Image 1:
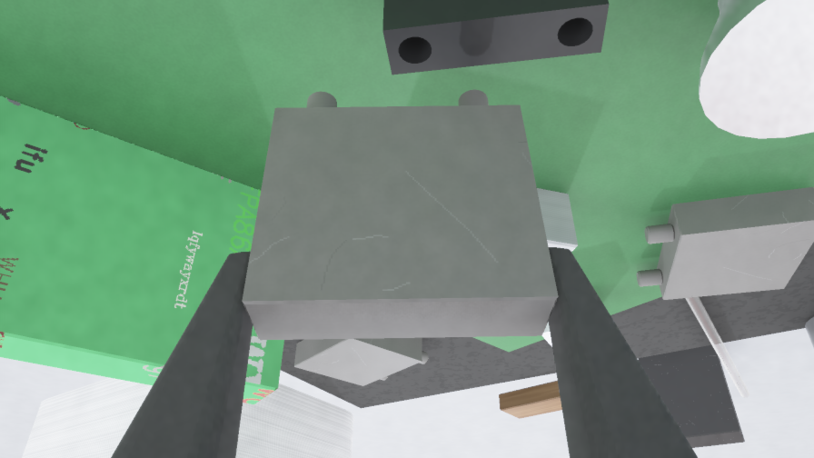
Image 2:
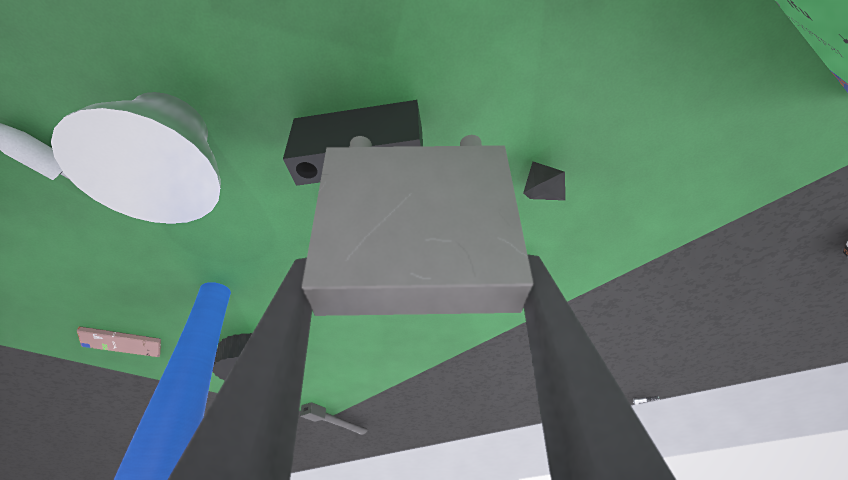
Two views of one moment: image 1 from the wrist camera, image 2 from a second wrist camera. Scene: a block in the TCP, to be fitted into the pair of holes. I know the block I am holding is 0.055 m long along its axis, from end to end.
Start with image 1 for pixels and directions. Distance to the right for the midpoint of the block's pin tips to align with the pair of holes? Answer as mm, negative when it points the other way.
21.2
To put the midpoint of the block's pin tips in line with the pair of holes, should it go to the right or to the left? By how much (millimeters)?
Right, 21.2 mm
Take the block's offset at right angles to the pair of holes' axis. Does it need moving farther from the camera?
No.
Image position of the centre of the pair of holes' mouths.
[493, 41]
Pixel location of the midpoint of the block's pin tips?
[397, 100]
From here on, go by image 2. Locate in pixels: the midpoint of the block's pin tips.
[415, 142]
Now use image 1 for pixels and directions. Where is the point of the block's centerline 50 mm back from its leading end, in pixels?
[400, 296]
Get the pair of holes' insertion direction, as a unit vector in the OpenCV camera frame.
[0.01, -0.83, 0.56]
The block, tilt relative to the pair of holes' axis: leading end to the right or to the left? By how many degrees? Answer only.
Left, 1.5°
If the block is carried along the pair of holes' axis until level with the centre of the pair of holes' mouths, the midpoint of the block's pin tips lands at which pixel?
[397, 84]
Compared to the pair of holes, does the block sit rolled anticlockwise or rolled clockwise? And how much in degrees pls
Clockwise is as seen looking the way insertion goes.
Clockwise, 8.1°
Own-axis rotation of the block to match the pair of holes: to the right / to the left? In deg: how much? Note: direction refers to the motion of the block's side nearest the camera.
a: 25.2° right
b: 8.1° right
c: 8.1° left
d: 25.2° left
c
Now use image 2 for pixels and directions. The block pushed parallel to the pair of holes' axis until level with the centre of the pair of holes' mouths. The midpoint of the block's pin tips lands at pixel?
[415, 132]
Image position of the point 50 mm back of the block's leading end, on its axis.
[417, 284]
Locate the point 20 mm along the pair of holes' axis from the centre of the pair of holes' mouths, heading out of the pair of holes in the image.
[350, 206]
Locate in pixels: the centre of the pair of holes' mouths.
[355, 163]
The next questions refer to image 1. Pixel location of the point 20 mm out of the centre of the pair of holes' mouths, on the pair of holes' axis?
[502, 110]
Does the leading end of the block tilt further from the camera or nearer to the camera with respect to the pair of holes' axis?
Further
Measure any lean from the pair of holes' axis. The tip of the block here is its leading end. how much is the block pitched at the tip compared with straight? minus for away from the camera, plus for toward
-3.0°
